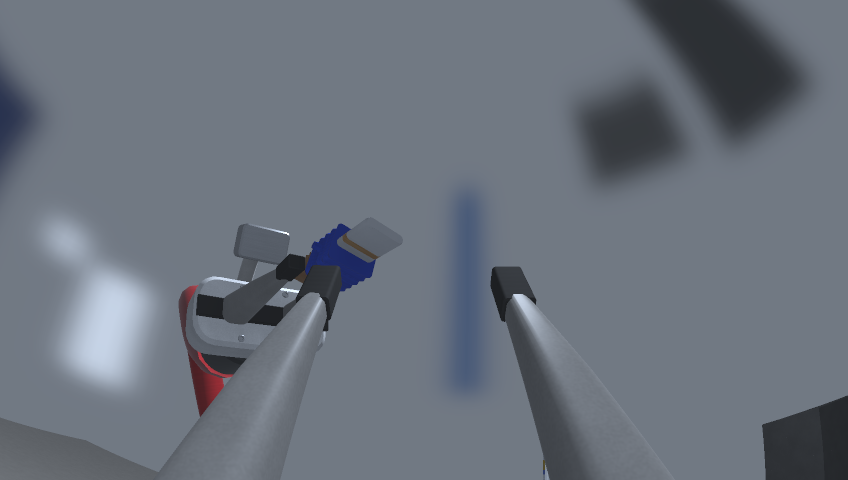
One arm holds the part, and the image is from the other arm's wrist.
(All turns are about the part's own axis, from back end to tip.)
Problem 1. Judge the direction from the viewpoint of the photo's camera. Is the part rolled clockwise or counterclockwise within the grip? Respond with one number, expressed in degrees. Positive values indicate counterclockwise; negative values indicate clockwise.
-18.2
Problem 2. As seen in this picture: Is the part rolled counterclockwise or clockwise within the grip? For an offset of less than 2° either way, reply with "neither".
clockwise
